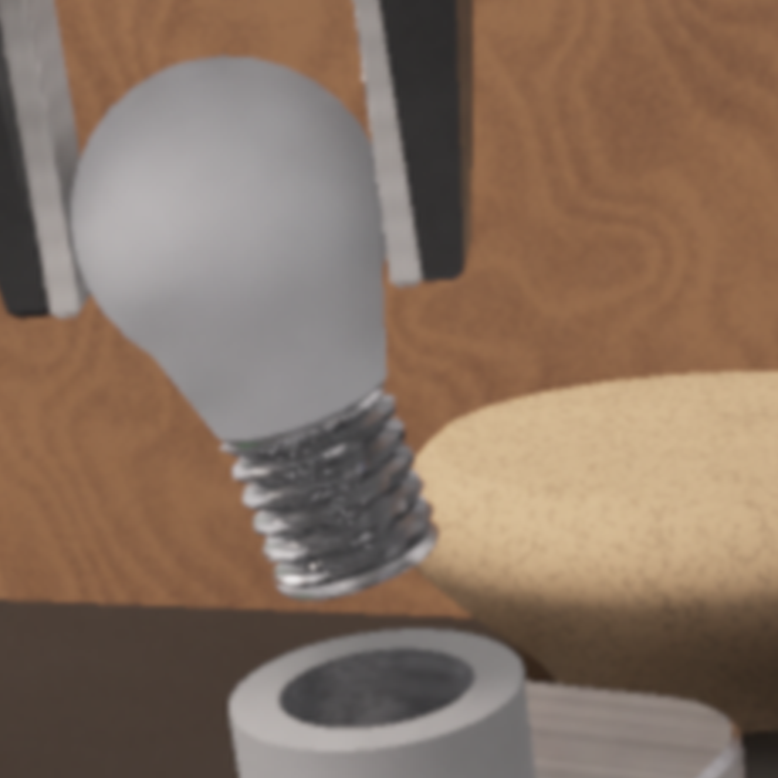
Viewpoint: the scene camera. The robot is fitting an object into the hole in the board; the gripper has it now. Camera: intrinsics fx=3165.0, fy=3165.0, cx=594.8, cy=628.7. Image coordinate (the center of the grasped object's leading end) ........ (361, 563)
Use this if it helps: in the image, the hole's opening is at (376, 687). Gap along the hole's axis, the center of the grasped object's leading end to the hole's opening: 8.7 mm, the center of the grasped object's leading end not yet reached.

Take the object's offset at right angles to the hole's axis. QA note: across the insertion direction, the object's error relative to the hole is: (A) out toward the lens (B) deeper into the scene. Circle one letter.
B
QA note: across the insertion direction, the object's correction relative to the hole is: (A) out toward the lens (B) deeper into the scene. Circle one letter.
A
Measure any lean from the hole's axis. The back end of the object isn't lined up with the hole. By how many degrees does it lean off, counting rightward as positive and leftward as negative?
-12°
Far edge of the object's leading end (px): (358, 537)
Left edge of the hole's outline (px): (278, 701)
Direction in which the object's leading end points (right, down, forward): [0.31, 0.88, 0.35]
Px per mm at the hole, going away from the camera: 5.7
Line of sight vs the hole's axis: 67°
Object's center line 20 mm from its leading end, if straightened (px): (321, 277)
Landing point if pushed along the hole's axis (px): (377, 681)
